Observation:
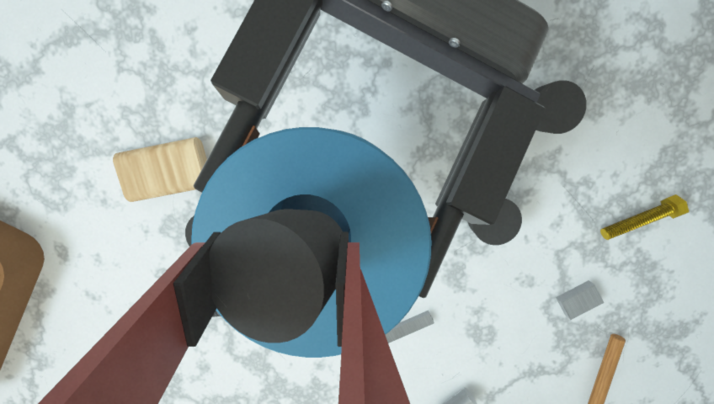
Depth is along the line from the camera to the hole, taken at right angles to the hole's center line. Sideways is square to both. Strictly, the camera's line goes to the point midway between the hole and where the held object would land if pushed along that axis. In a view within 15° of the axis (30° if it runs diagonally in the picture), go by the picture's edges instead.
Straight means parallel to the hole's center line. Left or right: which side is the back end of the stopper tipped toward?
Left
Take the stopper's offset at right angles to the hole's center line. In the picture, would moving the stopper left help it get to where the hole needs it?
Yes
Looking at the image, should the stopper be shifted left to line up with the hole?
Yes
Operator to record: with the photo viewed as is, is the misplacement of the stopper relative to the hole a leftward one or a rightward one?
Rightward
